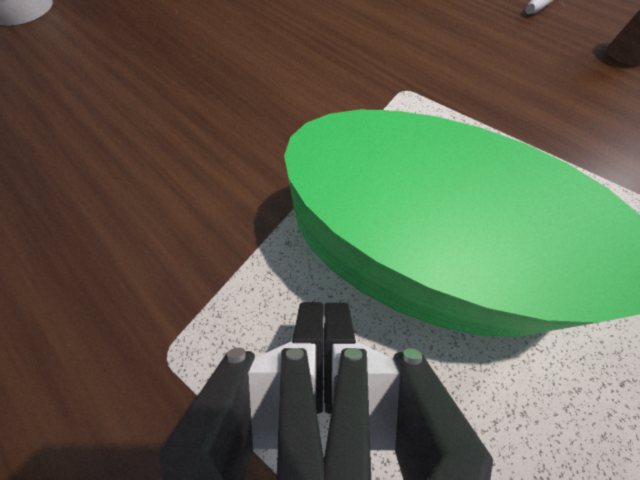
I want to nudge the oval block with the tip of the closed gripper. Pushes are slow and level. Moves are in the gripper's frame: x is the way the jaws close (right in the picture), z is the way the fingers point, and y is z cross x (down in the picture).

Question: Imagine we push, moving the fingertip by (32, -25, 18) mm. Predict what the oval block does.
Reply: It slides along with almost no turn.

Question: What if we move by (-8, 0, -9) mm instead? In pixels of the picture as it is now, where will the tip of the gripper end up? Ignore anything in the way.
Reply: (302, 346)
